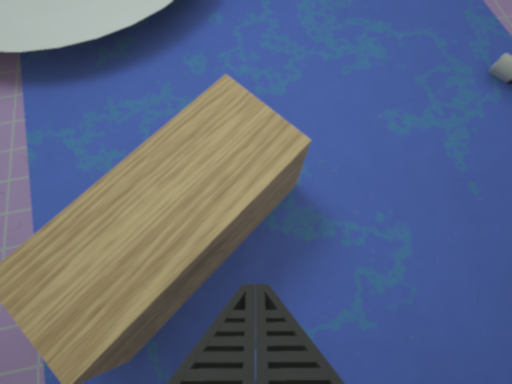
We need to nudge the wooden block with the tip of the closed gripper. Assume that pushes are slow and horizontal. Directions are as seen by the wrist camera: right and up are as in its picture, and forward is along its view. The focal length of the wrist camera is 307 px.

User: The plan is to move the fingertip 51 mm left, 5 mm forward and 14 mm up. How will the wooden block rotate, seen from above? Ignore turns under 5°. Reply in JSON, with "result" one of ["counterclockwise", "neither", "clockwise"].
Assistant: {"result": "clockwise"}

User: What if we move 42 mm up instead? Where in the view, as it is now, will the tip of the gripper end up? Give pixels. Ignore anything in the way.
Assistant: [255, 186]

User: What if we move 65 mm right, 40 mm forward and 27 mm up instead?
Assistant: [382, 216]

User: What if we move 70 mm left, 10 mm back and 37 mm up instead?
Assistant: [50, 199]
